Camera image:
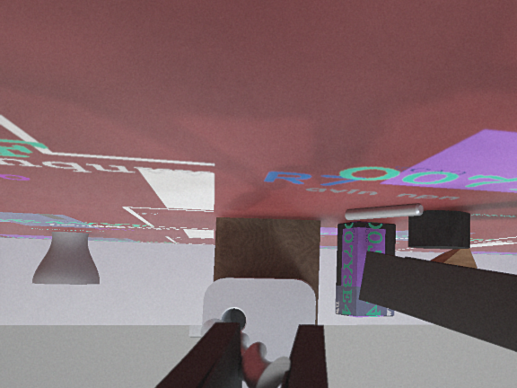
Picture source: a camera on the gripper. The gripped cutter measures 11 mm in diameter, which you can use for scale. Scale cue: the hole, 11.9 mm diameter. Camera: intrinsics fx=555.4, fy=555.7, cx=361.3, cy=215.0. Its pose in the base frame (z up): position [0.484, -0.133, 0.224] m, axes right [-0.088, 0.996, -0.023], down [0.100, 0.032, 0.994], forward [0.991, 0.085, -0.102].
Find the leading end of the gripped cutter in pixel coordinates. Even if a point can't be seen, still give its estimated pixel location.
[213, 331]

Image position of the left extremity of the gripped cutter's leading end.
[203, 331]

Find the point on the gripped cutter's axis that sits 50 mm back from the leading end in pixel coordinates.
[230, 344]

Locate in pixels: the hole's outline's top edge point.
[233, 308]

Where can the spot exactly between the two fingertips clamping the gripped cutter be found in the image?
[270, 361]

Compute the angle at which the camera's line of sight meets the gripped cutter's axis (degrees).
8°

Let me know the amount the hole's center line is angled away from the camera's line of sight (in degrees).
9°

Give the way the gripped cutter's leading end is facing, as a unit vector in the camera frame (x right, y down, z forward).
[-0.36, 0.11, 0.93]

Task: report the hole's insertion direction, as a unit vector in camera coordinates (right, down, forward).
[-0.09, 0.10, 0.99]

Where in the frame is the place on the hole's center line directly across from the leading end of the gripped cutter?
[222, 327]

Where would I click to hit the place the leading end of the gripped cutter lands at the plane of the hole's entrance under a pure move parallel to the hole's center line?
[225, 324]

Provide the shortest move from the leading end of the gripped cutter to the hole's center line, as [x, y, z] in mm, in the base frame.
[0.0, 3.5, -1.7]

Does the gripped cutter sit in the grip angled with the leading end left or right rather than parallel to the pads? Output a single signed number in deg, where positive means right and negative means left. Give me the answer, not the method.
-21

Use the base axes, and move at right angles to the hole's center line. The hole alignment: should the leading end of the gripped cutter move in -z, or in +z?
-z

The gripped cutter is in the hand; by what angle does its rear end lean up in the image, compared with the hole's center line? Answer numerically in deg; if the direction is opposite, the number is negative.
1

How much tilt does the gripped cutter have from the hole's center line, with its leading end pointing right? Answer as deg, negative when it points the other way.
-16

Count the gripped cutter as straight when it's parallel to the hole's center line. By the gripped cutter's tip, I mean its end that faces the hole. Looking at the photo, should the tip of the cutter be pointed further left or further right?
It should be pointed further right.

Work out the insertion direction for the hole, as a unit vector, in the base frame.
[1.00, 0.00, 0.00]

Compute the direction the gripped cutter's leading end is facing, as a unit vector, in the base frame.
[0.96, -0.28, 0.02]
